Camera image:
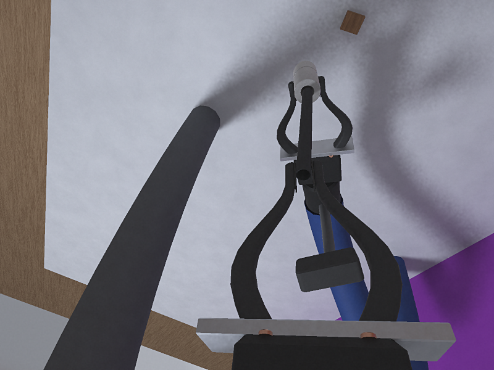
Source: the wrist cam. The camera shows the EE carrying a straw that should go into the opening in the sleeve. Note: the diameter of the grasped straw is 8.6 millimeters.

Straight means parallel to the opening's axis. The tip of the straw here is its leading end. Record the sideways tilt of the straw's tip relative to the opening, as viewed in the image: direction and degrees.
Right, 4°
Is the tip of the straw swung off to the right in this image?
Yes.
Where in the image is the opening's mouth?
[307, 92]
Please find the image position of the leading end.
[307, 92]
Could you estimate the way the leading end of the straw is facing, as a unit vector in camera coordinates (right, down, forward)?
[0.17, -0.63, 0.76]
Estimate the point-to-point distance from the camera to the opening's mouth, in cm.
27.4 cm
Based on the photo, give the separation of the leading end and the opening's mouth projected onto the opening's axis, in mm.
1.3 mm
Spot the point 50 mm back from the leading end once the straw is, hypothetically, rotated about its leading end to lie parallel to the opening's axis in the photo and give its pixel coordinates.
[310, 119]
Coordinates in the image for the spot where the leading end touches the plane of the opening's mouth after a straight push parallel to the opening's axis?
[307, 92]
